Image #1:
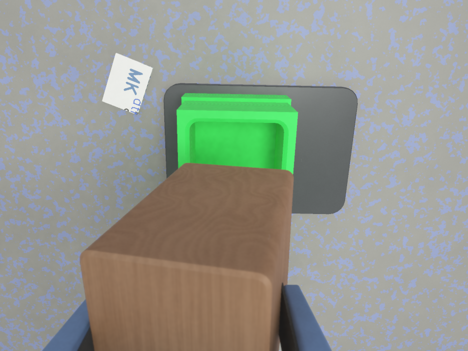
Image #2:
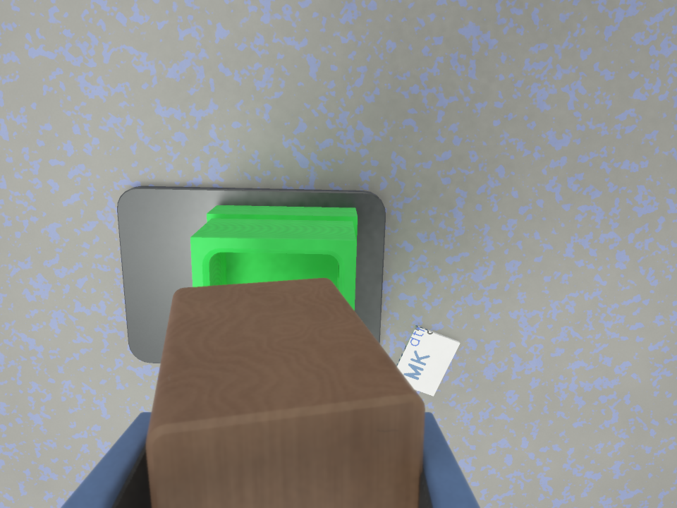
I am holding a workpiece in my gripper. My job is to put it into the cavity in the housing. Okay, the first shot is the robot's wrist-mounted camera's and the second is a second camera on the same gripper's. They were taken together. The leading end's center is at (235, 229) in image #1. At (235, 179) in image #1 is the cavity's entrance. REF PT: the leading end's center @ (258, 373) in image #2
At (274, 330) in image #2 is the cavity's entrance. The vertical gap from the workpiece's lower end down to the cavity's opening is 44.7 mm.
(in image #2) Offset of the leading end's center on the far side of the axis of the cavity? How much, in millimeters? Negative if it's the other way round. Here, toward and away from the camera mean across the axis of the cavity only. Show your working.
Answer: Image #2: leading end at (258, 373), cavity at (274, 330)
Image #1: leading end at (235, 229), cavity at (235, 179)
Let g be the gap along the axis, d the offset away from image #2's camera, and s the offset to the right in image #2
s ≈ -1.1 mm
In image #2 it looks 12.9 mm out along the axis: 0.41 g + 0.91 d + 0.01 s = 12.9
In image #1 it looks 20.8 mm out along the axis: 0.34 g - 0.89 d - 0.29 s = 20.8
Solving: g = 44.7 mm, d = -5.9 mm
Answer: -5.9

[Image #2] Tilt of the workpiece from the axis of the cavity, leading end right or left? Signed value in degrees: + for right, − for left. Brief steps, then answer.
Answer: Leading end at (258, 373)
50 mm back along its center line: (282, 487)
If it were straight, that would be at (224, 494)
The difference has a component of 53.8 px right
At about 5.0 px/mm, that's 53.8 / 5.0 = 10.8 mm
Its back end leans asin(10.8 / 50) = 12° that way, so its leading end points left
Answer: -12

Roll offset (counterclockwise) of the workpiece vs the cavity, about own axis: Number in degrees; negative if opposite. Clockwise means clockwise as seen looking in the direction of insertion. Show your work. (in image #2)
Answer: Across its leading end, its midline runs from (183, 381) to (330, 365)
Matched to the cavity, that would run from (182, 379) to (330, 366)
So it's rolled about 1° counterclockwise
Answer: 1

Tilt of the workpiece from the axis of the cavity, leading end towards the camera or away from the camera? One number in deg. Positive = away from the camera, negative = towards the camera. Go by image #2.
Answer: 4

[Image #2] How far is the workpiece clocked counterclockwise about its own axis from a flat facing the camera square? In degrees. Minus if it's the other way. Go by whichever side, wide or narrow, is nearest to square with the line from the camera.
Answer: -8
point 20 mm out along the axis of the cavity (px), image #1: (236, 193)
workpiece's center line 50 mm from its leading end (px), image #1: (198, 312)
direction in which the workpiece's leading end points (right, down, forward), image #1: [0.23, -0.32, 0.92]
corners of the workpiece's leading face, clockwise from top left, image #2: (175, 290), (330, 279), (330, 444), (189, 464)
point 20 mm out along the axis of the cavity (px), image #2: (267, 354)
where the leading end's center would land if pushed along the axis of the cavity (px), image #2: (275, 315)
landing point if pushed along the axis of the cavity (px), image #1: (234, 190)

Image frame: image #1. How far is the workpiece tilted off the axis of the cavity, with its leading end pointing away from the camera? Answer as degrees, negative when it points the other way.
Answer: 0

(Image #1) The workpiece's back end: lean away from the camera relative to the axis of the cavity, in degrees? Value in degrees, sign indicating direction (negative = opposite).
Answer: 0

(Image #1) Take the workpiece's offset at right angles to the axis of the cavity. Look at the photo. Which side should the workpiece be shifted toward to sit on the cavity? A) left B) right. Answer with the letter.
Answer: B

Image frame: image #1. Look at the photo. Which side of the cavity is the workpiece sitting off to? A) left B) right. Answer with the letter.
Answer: A
